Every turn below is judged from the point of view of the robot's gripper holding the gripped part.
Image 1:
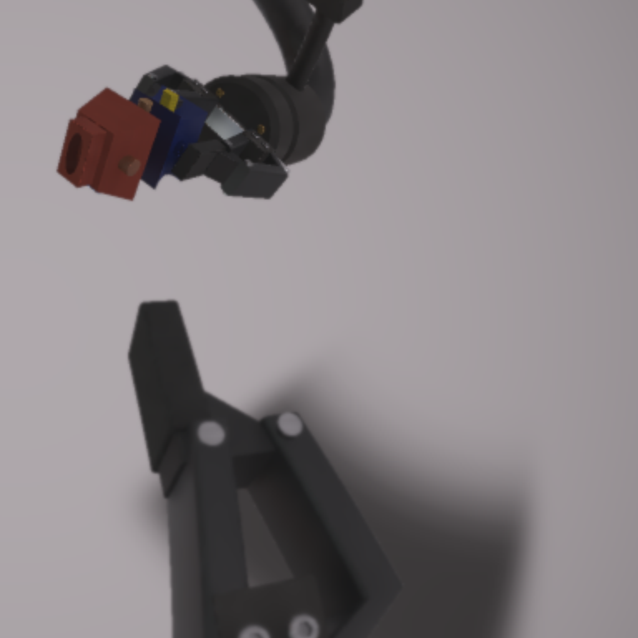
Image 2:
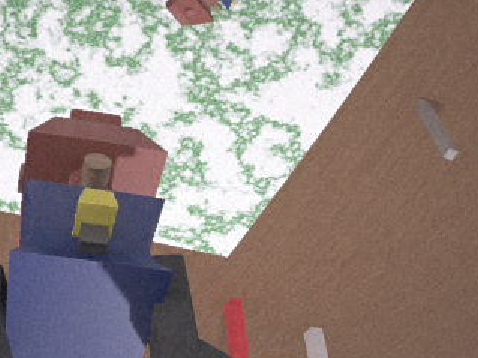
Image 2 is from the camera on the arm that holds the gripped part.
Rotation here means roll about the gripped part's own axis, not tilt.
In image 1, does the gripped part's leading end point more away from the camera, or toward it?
Toward

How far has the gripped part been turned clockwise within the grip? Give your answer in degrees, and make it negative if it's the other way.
11.6
